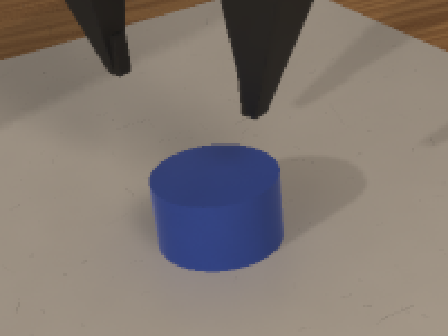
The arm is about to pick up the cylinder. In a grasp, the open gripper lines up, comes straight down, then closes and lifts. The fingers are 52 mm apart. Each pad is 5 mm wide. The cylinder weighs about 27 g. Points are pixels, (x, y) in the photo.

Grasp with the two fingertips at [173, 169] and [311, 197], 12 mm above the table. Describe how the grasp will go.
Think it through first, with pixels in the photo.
Way in: clear.
The fingers overlap it by 11 mm from their tips.
They meet a corner or a slope.
That's too steep for friction to hold.
Answer: It slips out as the fingers close.
